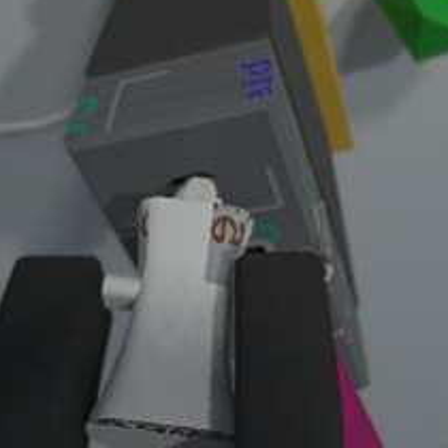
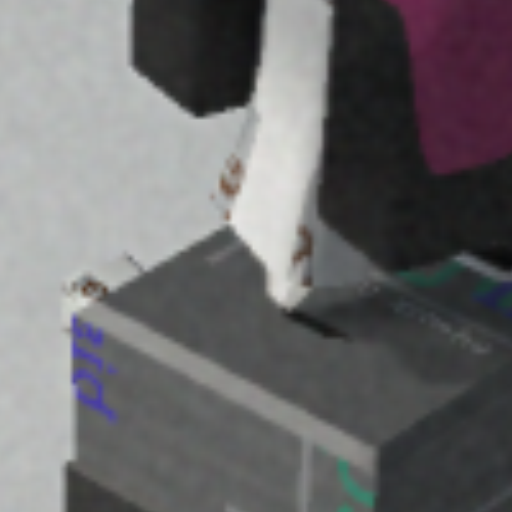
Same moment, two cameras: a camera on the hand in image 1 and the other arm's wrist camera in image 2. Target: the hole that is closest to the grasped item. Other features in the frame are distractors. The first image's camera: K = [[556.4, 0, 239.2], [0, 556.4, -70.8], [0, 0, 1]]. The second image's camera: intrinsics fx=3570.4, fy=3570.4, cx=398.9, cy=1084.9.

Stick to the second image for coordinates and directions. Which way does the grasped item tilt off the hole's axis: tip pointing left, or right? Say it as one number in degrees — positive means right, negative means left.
-8
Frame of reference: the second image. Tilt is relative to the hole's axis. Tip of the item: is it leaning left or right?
Left.
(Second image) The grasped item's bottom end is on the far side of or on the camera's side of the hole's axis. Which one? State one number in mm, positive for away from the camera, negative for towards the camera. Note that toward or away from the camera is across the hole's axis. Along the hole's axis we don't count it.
0.4
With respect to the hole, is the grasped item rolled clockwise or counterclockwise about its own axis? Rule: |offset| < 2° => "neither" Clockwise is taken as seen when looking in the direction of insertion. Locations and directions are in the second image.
Clockwise
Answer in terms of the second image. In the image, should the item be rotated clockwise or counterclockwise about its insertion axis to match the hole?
counterclockwise
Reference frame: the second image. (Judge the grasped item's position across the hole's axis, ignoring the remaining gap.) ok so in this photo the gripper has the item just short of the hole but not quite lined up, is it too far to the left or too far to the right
too far to the left
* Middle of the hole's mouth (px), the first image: (189, 178)
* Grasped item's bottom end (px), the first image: (200, 179)
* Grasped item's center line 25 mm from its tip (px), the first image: (165, 425)
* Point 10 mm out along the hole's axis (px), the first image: (181, 248)
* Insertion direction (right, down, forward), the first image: [0.01, -0.42, 0.91]
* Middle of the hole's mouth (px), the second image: (311, 323)
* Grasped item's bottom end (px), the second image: (277, 299)
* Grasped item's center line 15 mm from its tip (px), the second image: (316, 113)
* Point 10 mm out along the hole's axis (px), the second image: (317, 201)
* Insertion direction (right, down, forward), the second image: [-0.06, 0.71, 0.71]
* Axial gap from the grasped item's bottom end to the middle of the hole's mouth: 1.6 mm
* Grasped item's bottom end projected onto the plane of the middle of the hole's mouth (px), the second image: (276, 318)
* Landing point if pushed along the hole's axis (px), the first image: (201, 168)
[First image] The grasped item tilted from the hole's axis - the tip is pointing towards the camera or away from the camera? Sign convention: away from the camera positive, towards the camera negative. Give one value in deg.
-8
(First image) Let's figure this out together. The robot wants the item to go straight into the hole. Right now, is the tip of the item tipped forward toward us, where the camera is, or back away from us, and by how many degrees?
Forward toward us, 8 degrees.
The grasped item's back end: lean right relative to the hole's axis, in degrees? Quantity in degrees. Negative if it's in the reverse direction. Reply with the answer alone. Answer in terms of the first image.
-3
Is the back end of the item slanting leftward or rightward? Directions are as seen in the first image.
It slants leftward.
